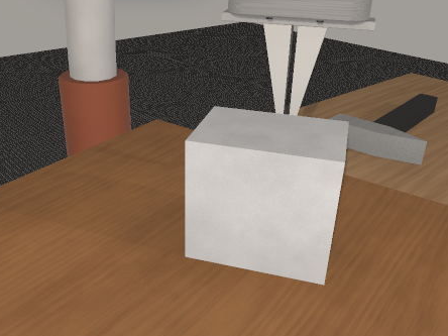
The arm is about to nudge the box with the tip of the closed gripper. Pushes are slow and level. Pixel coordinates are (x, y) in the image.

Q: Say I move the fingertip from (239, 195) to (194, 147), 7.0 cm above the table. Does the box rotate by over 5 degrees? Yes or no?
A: Yes
